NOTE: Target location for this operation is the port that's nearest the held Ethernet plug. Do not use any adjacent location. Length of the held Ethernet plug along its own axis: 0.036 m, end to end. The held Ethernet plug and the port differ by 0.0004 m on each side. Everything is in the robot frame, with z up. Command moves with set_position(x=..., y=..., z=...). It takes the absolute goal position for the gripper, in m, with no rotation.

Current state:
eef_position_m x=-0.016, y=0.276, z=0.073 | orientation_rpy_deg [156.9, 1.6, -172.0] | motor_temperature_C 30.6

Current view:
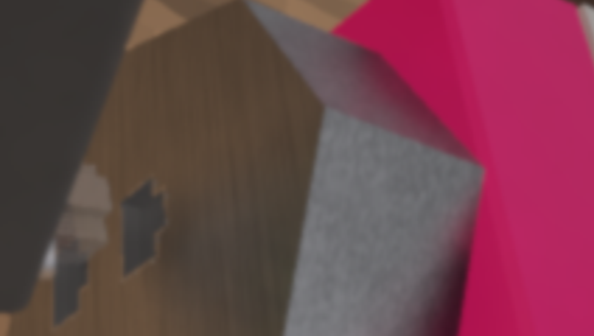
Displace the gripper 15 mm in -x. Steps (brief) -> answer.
Now at x=-0.016, y=0.276, z=0.073
Move by x=-0.015, y=0.000, z=0.000
x: -0.016 - 0.015 = -0.031
y: 0.276 + 0.000 = 0.276
z: 0.073 + 0.000 = 0.073
=> set_position(x=-0.031, y=0.276, z=0.073)
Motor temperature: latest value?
30.6 C
